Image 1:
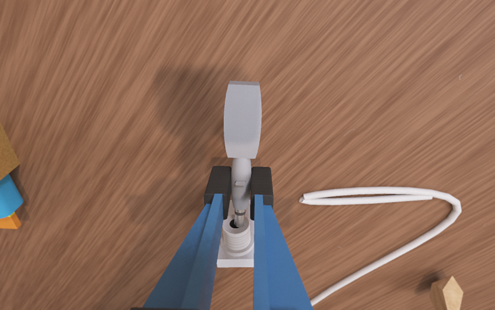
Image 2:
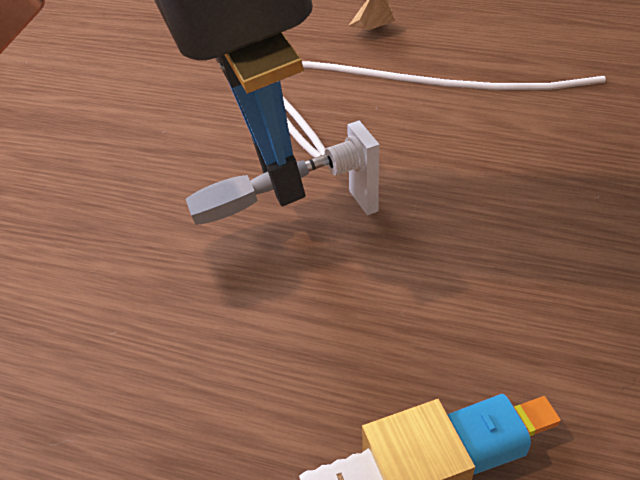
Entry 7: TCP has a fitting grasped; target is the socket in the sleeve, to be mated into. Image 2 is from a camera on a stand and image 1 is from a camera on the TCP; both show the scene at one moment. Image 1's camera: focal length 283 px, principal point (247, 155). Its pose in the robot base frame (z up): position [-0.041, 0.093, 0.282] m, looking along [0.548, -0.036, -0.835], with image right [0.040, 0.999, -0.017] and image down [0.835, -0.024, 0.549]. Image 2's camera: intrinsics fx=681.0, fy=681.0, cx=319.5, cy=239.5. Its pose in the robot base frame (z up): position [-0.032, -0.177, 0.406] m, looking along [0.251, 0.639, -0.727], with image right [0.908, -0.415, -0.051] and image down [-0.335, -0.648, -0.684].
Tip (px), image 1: (239, 223)
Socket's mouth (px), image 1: (235, 223)
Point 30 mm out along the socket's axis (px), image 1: (232, 181)
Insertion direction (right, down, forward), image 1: [0.04, 0.84, 0.55]
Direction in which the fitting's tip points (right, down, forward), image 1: [-0.04, 0.90, 0.44]
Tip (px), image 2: (327, 158)
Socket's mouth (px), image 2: (330, 162)
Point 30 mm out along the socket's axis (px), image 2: (278, 179)
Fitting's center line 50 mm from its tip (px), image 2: (239, 192)
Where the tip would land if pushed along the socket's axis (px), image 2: (328, 158)
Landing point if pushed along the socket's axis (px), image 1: (239, 224)
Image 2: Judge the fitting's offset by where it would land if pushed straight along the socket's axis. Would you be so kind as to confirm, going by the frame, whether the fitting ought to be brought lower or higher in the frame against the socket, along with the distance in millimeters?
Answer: Lower, 2.2 mm
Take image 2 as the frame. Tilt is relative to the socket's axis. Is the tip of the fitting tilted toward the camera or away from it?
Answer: toward
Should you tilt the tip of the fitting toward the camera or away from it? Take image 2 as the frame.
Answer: away
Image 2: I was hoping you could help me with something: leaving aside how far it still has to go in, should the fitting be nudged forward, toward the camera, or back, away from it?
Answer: forward
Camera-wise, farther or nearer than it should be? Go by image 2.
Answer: Farther
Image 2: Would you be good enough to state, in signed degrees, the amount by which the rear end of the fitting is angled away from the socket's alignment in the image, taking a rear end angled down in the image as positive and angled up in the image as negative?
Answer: +3°
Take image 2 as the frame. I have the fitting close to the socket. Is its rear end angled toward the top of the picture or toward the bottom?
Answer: Bottom
